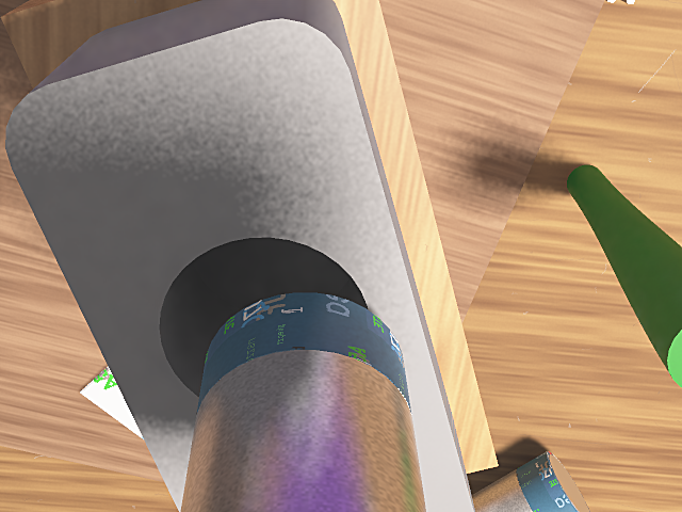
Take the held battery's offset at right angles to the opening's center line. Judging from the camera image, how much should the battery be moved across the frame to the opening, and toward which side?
6.9 mm toward the left

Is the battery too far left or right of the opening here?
right

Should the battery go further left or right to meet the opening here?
left

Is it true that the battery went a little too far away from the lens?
Yes

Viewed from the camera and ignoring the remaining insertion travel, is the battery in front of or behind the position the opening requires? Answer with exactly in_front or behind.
behind

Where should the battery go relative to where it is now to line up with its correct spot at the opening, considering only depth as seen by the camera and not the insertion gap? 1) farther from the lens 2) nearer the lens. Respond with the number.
2

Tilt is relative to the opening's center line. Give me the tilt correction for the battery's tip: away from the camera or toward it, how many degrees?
Away from the camera, 5°

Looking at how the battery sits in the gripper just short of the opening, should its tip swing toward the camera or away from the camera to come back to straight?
Its tip should swing 5° away from the camera.
